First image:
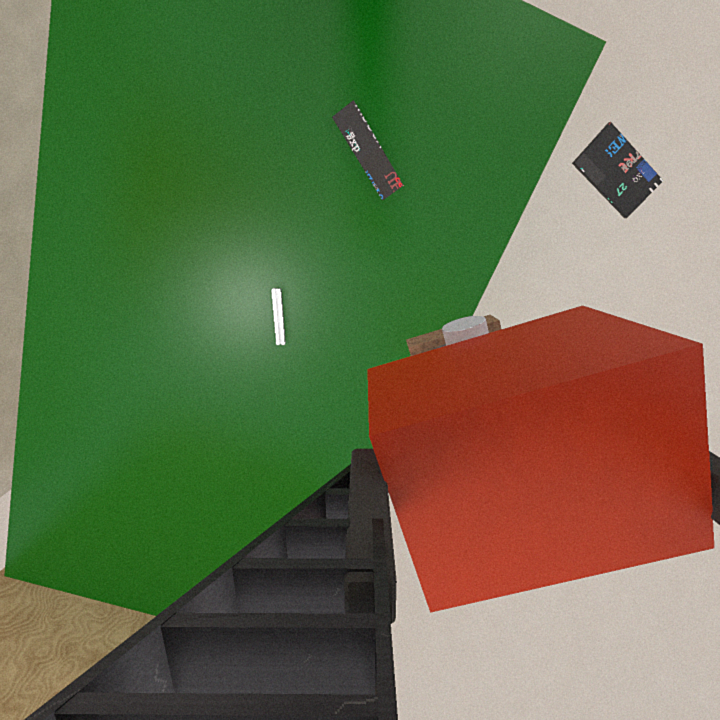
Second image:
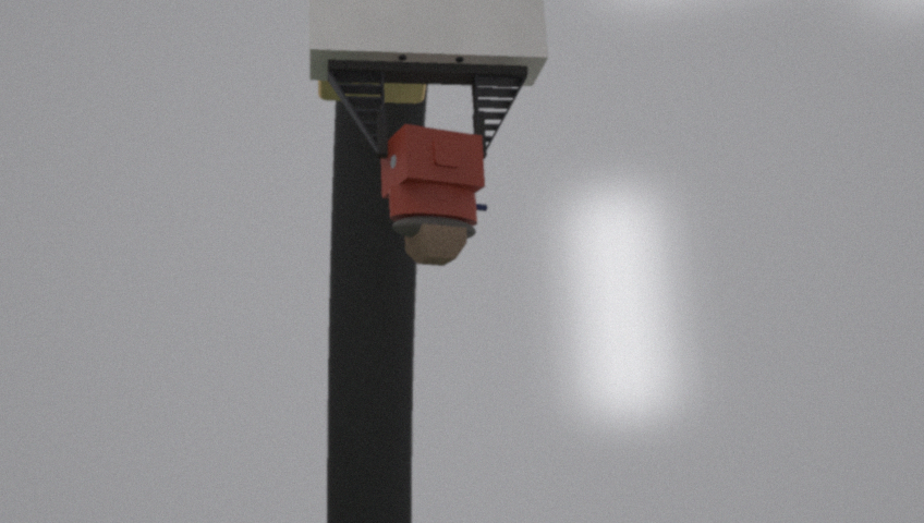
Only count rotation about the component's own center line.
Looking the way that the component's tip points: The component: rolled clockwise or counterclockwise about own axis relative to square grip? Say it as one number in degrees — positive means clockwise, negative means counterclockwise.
-17
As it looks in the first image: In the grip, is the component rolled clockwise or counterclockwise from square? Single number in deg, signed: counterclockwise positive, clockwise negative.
17
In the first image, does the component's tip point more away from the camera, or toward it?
away
